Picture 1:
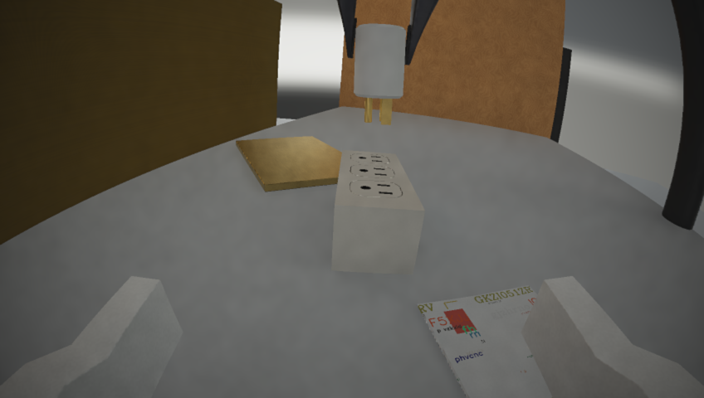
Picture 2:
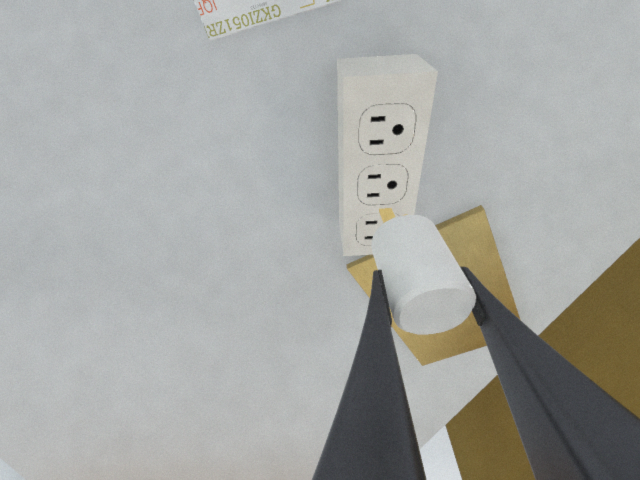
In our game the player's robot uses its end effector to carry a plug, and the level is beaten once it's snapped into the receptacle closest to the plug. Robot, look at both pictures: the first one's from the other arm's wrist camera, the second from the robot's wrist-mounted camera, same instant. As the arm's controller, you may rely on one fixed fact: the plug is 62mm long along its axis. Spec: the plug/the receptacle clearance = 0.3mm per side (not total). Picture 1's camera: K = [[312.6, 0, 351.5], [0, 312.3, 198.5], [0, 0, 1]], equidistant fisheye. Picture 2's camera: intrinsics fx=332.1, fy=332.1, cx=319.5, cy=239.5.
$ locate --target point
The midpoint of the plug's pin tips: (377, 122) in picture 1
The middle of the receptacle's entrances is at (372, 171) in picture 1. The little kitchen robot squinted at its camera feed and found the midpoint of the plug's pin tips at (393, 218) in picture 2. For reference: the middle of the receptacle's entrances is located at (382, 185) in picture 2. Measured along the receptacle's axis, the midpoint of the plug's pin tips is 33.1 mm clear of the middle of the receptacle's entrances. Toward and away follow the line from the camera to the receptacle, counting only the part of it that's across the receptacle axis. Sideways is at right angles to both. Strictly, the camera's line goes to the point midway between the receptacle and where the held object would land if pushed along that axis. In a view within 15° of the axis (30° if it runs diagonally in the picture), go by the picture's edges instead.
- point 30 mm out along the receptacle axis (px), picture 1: (376, 127)
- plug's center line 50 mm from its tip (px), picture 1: (380, 45)
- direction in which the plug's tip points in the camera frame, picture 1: [-0.03, 0.92, 0.40]
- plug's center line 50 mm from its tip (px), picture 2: (425, 288)
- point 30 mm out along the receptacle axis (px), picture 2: (392, 214)
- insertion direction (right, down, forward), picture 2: [-0.04, -0.64, 0.77]
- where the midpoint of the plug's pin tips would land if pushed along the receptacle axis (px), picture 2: (382, 185)
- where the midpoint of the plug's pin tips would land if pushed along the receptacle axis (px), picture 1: (372, 171)
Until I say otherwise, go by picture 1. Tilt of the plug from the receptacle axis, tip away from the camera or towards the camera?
away
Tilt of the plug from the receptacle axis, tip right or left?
right
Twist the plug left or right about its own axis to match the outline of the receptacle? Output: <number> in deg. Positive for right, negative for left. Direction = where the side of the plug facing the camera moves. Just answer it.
0
